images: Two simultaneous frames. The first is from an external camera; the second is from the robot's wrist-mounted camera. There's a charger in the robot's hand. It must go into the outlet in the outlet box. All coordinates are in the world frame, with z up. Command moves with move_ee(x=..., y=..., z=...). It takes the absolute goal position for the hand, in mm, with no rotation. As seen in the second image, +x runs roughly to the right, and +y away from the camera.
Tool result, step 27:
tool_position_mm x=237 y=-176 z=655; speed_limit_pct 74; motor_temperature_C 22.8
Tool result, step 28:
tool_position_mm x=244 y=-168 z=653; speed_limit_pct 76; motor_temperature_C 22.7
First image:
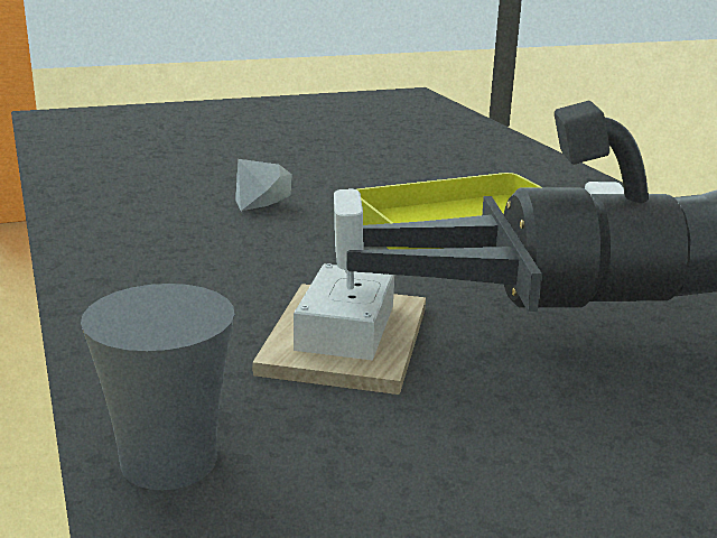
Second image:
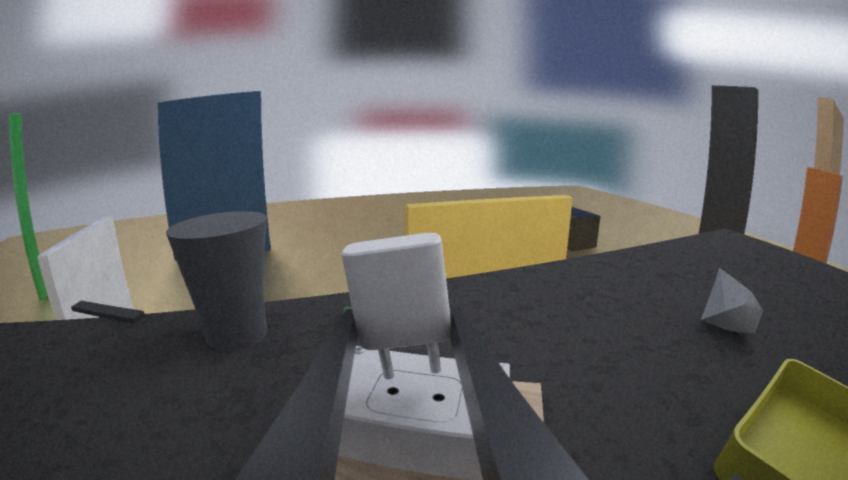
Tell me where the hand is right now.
x=244 y=-168 z=653

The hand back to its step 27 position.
move_ee(x=237, y=-176, z=655)
